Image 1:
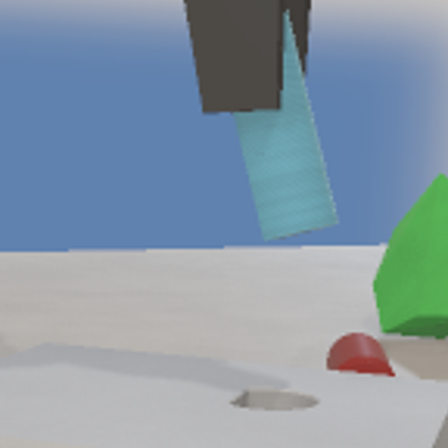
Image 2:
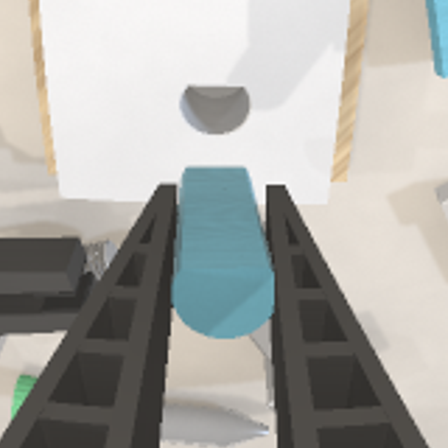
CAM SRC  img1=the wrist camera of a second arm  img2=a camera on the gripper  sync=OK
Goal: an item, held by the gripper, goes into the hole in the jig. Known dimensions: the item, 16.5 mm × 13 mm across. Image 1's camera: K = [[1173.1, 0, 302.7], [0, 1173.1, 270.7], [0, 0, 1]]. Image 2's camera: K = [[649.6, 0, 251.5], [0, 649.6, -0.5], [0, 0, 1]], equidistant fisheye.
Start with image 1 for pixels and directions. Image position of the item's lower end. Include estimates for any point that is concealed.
(295, 233)
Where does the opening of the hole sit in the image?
(268, 398)
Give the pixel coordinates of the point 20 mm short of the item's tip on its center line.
(270, 130)
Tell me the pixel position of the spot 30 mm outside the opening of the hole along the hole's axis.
(276, 241)
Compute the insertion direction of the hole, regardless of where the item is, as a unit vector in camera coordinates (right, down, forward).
[-0.06, 0.99, 0.11]
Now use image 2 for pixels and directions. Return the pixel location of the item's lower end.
(215, 185)
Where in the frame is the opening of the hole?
(215, 106)
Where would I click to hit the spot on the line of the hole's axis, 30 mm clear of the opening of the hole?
(214, 169)
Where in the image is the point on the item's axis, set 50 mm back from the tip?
(224, 284)
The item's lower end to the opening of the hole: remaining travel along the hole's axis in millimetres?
31.7 mm
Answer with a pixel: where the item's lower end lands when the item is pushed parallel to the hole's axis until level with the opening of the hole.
(216, 117)
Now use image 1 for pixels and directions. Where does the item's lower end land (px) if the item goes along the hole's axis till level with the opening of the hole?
(286, 399)
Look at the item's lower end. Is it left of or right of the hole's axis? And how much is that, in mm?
right, 3.5 mm
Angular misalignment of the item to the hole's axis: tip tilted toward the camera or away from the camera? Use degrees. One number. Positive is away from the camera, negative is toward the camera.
-6
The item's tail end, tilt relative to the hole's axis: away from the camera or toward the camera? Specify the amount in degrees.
away, 6°
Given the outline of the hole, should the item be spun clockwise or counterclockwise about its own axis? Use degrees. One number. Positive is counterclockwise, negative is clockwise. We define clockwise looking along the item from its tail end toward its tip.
-1
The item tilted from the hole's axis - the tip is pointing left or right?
right
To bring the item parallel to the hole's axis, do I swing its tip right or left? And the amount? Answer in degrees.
left, 17°
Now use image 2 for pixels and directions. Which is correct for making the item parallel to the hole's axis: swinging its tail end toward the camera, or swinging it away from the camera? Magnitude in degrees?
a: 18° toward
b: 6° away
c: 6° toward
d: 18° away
d
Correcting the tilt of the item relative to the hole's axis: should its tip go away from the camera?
no
